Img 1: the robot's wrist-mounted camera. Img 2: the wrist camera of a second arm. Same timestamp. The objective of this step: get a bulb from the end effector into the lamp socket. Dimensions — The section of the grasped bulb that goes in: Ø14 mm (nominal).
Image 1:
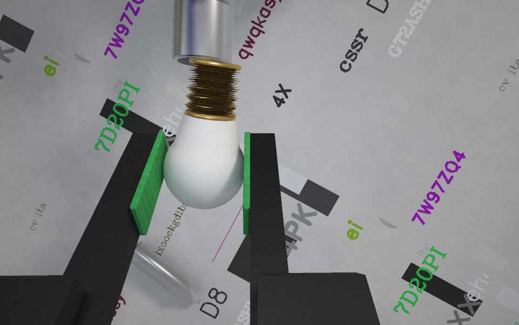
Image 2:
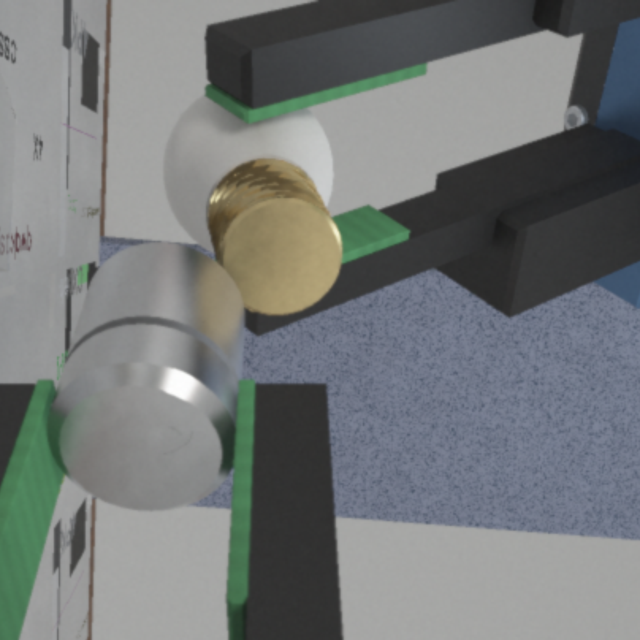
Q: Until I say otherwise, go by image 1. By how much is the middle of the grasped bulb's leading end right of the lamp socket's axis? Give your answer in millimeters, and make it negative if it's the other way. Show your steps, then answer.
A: Leading end at (215, 61), lamp socket at (202, 63)
Gap along the axis ≈ 1.9 mm
Pushed straight in, it lands at (216, 54)
Its miss has a component of 13.4 px right
Scale that way ≈ 3.7 px/mm
Offset = 13.4 / 3.7 = 3.6 mm
So: +3.6

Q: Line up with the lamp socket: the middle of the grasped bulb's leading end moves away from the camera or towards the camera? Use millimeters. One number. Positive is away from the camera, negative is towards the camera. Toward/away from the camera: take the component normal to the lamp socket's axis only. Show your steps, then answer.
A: Image 1: leading end at (215, 61), lamp socket at (202, 63)
Image 2: leading end at (281, 260), lamp socket at (166, 313)
Let g be the gap along the axis, d the offset away from image 1's camera, and s the offset to the right in image 1
s ≈ 3.6 mm
In image 1 it looks -0.6 mm out along the axis: 0.98 g + 0.18 d = -0.6
In image 2 it looks 11.2 mm across the axis (right is positive): -0.93 d - 0.36 s = 11.2
Solving: g = 1.9 mm, d = -13.4 mm
So: +13.4

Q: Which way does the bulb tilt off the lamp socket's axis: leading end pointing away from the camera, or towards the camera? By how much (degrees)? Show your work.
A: If it were straight, the bulb would be seen about 79° from end-on
It's seen about 89° from end-on
Its back end leans 89 - 79 = 10° away from the camera, so its leading end points towards the camera
So: Towards, 10 degrees

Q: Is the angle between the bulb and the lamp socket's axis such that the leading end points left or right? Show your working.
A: Leading end at (215, 61)
30 mm back along its center line: (204, 173)
If it were straight, that would be at (211, 177)
The difference has a component of 6.3 px left
At about 3.7 px/mm, that's 6.3 / 3.7 = 1.7 mm
Its back end leans asin(1.7 / 30) = 3° that way, so its leading end points right
So: Right

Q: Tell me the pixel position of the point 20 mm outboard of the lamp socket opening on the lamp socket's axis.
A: (199, 131)

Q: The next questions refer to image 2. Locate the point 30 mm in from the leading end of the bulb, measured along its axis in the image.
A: (247, 170)

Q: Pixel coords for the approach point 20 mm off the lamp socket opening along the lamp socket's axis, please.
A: (180, 230)

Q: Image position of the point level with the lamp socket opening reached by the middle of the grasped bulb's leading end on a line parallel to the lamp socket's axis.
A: (281, 268)
